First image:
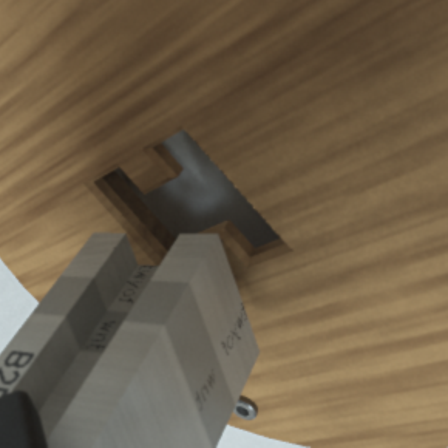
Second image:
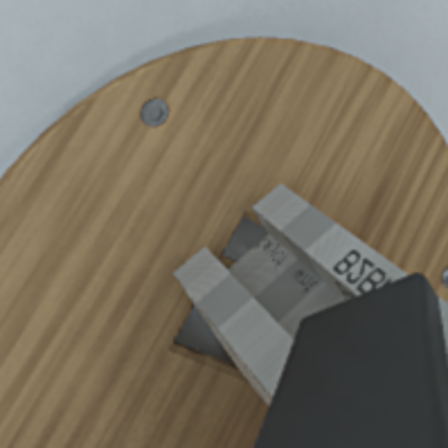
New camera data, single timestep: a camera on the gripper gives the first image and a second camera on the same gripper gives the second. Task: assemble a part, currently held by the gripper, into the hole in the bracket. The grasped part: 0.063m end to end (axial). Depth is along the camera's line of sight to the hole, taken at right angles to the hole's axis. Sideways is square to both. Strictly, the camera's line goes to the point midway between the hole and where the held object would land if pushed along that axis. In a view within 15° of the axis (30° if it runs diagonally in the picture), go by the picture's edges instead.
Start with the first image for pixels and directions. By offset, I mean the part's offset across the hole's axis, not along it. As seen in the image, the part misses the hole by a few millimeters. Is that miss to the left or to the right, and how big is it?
To the right, 5.4 mm
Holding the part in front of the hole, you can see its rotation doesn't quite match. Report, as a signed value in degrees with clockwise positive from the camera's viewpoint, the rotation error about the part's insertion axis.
+25 degrees
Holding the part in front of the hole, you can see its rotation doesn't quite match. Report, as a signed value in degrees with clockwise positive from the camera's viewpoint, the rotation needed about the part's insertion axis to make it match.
-25 degrees
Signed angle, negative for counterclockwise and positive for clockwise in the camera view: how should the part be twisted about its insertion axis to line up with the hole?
-25°
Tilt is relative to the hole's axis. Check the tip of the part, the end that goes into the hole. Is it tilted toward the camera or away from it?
Away from it
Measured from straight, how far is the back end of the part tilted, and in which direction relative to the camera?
4°, toward the camera
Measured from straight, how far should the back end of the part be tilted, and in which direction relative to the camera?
4°, away from the camera
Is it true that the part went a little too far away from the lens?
Yes
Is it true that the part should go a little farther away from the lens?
No
